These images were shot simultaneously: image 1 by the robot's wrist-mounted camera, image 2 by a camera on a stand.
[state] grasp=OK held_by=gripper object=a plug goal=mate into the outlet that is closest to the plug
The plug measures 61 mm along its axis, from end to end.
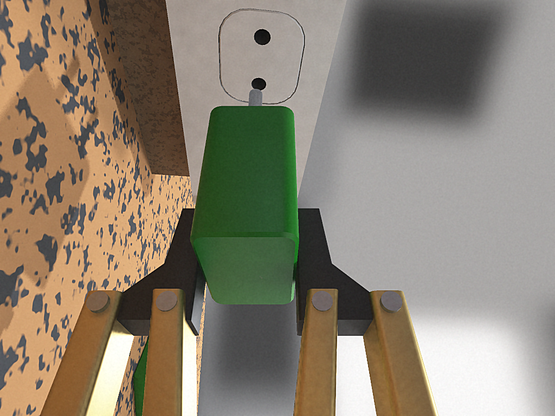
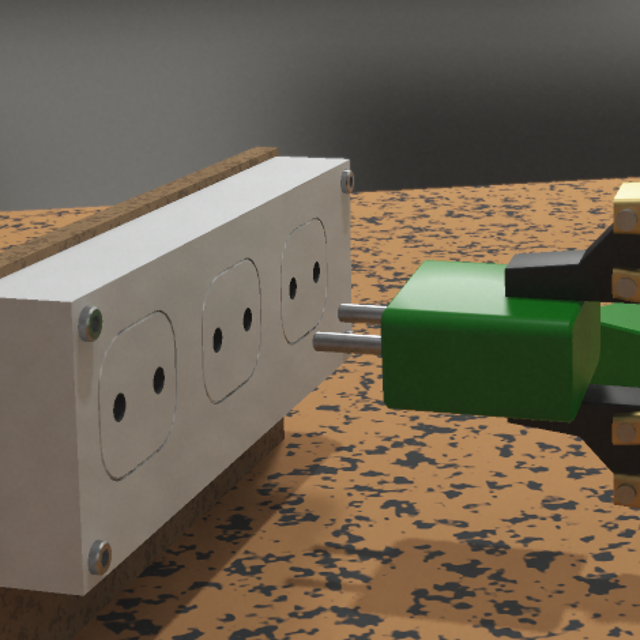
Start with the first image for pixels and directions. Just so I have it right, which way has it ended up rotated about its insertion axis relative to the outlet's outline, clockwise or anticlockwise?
Anticlockwise
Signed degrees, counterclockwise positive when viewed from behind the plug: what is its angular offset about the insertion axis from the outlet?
+6.0
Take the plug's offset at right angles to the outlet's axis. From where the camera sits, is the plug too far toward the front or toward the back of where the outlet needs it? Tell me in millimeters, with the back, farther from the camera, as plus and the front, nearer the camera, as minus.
+8 mm
